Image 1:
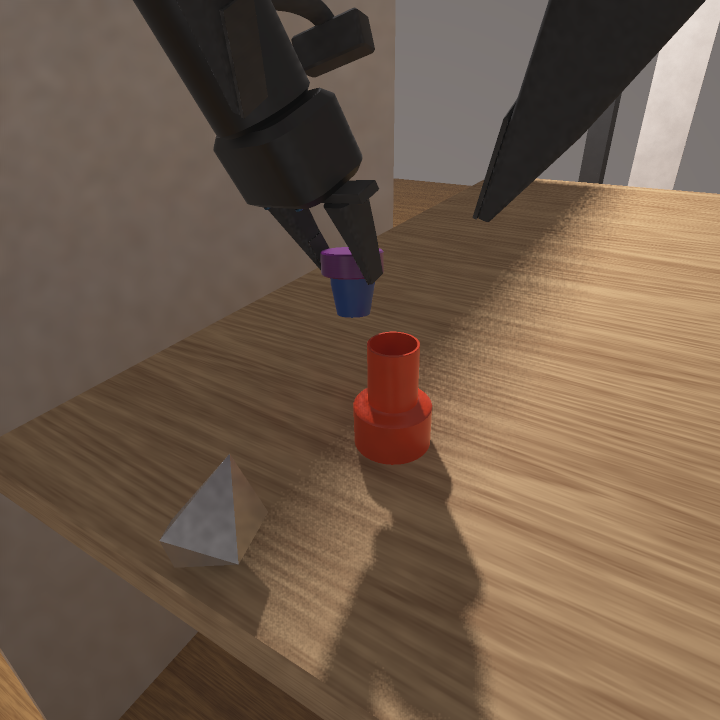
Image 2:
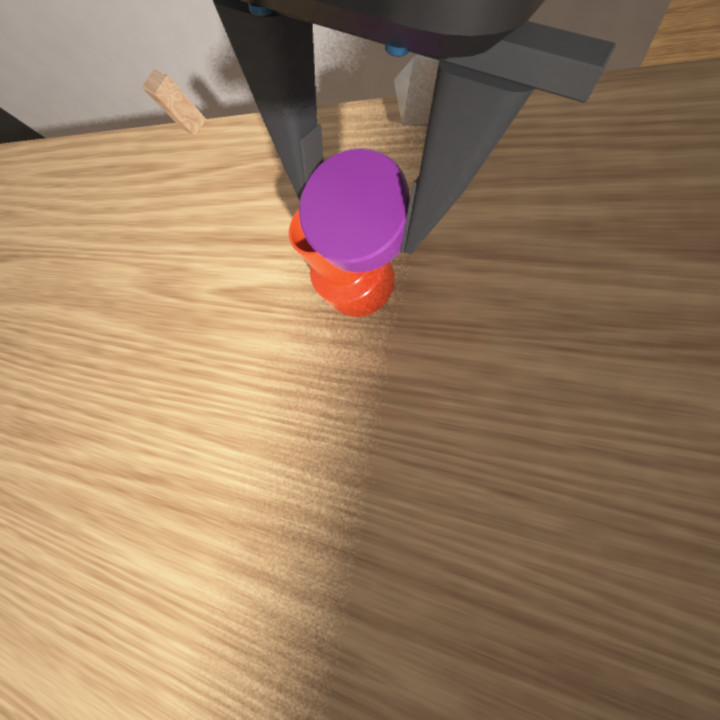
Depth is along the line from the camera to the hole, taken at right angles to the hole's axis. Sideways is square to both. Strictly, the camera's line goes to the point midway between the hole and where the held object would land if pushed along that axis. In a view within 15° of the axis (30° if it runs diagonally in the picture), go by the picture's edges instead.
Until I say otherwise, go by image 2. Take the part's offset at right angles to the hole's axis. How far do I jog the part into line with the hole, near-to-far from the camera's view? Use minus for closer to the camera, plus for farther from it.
+34.6 mm
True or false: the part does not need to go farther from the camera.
False
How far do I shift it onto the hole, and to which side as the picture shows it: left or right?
19.1 mm to the left
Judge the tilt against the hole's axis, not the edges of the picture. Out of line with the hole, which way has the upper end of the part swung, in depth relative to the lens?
Toward the lens
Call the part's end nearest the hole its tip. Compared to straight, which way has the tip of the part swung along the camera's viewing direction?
Away from the camera
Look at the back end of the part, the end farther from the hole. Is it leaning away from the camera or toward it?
Toward it
